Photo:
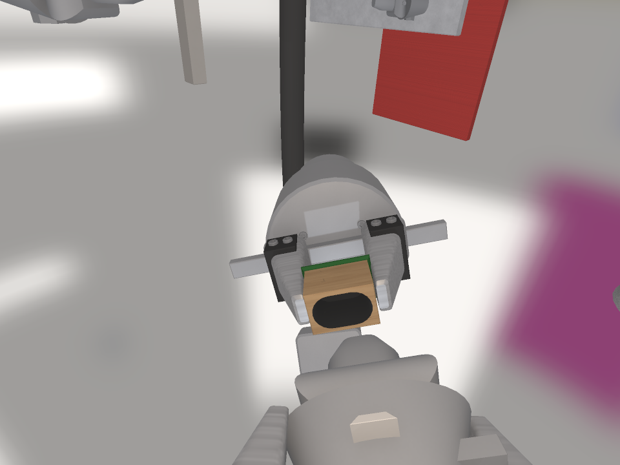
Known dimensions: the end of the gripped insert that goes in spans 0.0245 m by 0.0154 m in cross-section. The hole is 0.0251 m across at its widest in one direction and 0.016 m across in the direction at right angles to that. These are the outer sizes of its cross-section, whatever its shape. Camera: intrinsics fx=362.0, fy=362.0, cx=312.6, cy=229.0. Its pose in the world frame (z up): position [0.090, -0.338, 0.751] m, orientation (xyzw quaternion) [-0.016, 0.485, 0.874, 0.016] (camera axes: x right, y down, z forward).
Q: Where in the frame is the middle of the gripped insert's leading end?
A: (360, 346)
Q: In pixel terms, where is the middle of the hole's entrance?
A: (342, 310)
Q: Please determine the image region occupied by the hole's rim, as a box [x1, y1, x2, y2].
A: [312, 292, 372, 328]
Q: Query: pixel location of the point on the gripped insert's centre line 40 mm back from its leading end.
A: (378, 447)
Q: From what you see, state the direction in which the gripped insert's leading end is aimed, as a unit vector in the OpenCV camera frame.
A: [0.01, -0.36, 0.93]
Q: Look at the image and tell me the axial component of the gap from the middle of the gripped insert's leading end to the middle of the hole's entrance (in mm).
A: 20 mm
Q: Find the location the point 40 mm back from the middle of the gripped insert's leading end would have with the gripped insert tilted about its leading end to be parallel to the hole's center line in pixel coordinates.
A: (377, 449)
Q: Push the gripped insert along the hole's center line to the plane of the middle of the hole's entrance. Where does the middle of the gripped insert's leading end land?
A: (355, 313)
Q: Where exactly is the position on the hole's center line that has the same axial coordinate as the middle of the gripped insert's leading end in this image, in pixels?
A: (345, 342)
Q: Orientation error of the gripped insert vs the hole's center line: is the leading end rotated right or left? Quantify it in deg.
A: left, 1 deg
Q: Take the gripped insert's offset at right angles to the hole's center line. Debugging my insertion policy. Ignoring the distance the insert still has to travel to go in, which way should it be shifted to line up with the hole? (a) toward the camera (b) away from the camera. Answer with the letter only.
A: a
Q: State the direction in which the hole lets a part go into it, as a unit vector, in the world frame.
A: [-0.01, 0.98, 0.17]
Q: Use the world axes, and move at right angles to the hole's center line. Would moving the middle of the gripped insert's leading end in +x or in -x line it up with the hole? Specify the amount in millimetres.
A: +x, 5 mm
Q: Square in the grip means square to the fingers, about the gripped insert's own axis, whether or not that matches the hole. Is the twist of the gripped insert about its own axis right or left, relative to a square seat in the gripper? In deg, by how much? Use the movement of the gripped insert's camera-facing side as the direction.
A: left, 14 deg
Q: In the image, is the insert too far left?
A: No
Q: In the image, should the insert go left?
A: Yes
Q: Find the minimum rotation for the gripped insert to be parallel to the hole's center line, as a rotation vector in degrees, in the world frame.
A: [-1, 0, 0]
